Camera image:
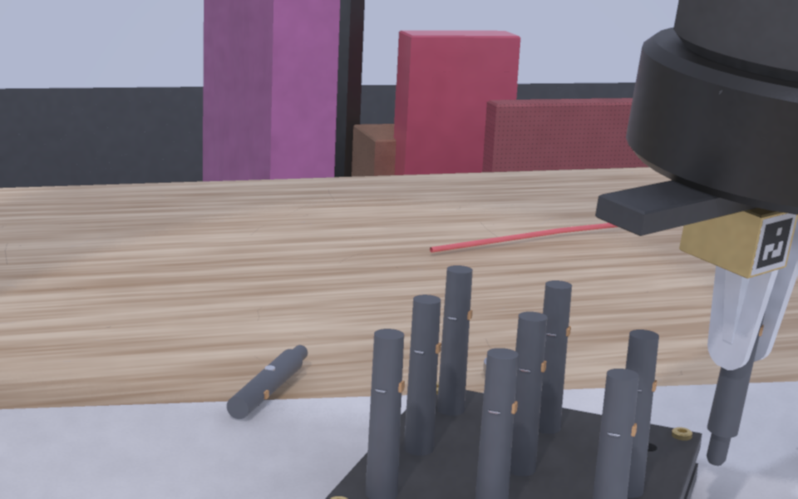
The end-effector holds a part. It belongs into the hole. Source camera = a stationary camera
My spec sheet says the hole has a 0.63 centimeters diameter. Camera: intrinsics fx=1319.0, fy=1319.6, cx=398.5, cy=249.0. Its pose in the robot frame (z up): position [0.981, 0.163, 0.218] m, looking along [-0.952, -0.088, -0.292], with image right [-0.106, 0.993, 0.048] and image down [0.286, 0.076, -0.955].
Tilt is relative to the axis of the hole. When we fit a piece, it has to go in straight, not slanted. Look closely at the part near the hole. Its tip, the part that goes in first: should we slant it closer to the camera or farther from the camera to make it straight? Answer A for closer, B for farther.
A

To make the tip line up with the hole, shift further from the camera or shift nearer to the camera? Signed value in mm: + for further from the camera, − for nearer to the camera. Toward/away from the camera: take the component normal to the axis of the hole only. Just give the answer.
12.5

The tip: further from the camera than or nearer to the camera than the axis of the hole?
nearer

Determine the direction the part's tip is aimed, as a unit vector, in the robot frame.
[-0.06, -0.07, -1.00]

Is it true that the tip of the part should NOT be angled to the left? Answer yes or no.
yes

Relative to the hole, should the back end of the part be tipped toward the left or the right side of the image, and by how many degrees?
Toward the left side, 5 degrees

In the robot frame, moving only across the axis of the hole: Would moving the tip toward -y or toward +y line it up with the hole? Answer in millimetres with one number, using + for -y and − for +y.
17.9

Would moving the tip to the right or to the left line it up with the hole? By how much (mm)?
left, 19.9 mm

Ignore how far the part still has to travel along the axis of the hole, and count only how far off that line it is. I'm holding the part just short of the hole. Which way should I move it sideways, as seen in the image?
Left.

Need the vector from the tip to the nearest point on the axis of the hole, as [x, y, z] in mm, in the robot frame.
[-15.3, -17.9, 0.0]
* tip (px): (715, 462)
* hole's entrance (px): (646, 446)
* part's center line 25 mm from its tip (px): (732, 383)
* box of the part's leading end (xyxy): [707, 458, 722, 465]
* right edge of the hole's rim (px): (656, 448)
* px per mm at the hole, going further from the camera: 1.4
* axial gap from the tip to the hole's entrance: 4.1 mm
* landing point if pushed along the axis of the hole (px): (713, 475)
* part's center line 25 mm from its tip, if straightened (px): (725, 380)
